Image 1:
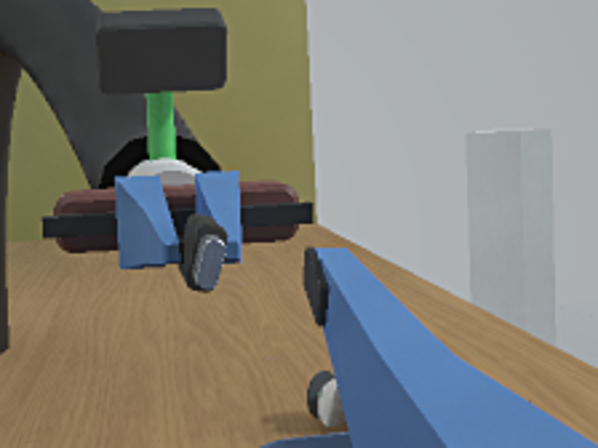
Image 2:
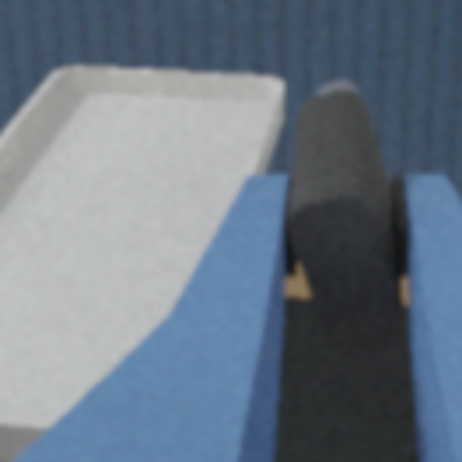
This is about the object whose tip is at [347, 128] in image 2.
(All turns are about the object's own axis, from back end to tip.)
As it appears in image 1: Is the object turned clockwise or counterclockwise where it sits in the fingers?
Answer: clockwise

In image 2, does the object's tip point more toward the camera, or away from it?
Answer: away
